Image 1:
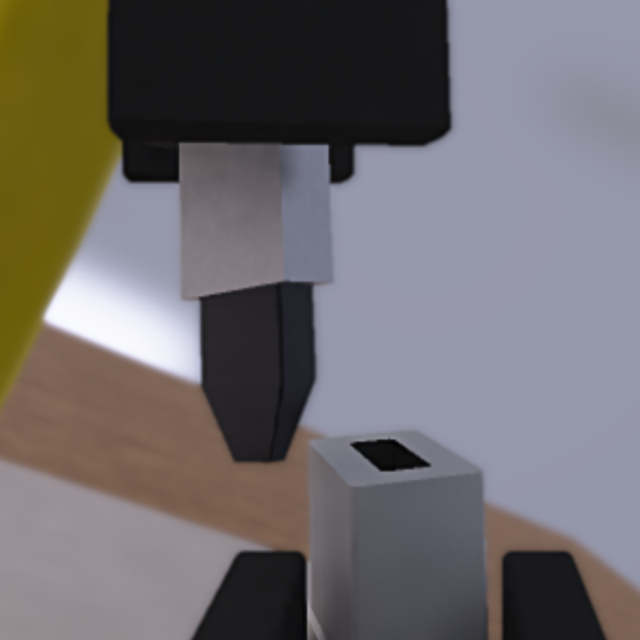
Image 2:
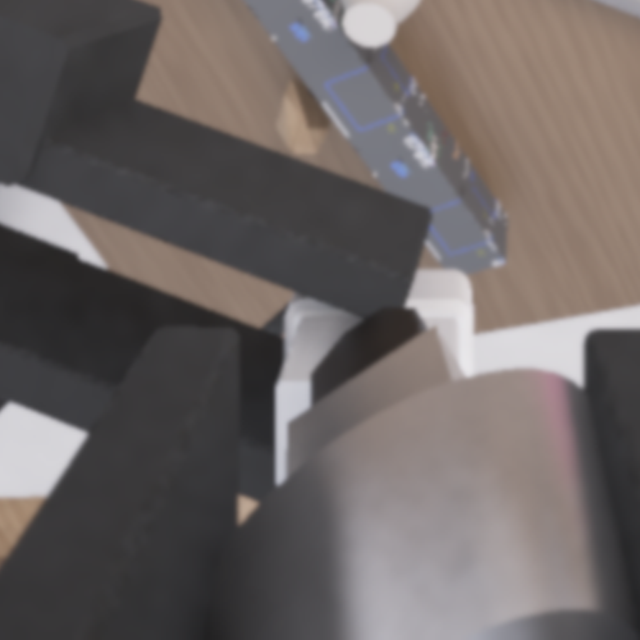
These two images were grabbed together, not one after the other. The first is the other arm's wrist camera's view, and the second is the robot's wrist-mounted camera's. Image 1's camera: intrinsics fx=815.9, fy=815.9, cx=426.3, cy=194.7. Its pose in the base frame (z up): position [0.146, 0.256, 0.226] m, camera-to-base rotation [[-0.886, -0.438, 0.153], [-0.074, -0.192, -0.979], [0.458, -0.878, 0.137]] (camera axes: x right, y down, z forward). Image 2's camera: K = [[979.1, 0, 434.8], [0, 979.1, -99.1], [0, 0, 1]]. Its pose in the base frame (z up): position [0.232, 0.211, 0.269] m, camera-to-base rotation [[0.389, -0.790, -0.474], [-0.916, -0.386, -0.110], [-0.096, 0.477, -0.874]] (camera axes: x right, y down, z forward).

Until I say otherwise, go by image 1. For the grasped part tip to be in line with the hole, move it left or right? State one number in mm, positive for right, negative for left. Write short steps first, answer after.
Tip at (259, 461), hole at (387, 453)
Gap along the axis ≈ 0.5 mm
Pushed straight in, it lands at (259, 467)
Its miss has a component of 128.9 px left
Scale that way ≈ 12.88 px/mm
Offset = 128.9 / 12.88 = 10.0 mm
Answer: 10.0
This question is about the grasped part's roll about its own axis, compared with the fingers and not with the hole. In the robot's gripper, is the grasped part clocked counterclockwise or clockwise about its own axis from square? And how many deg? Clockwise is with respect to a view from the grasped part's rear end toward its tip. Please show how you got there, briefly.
Across its tip, its midline runs from (250, 463) to (267, 460)
Square in the fingers, that would run from (248, 462) to (269, 460)
So it's rolled about 31° counterclockwise
Answer: 31° counterclockwise
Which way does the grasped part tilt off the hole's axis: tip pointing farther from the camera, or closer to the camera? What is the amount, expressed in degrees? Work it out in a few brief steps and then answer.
If it were straight, the grasped part would be seen about 77° from end-on
It's seen about 85° from end-on
Its rear end leans 85 - 77 = 8° farther from the camera, so its tip points closer to the camera
Answer: 8° closer
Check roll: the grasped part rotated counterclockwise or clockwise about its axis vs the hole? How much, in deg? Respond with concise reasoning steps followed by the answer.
Across its tip, its midline runs from (250, 463) to (267, 460)
Matched to the hole, that would run from (248, 462) to (269, 460)
So it's rolled about 31° counterclockwise
Answer: 31° counterclockwise
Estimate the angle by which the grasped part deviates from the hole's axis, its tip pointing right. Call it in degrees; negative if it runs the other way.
1
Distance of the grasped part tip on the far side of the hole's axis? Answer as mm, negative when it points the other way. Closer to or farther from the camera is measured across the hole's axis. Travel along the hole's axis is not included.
-2.1
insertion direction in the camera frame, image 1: [0.03, 1.00, -0.08]
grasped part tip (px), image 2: (367, 327)
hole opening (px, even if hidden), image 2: (369, 437)
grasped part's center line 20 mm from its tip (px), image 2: (385, 450)
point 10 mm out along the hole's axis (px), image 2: (360, 505)
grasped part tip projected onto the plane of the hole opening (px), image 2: (368, 324)
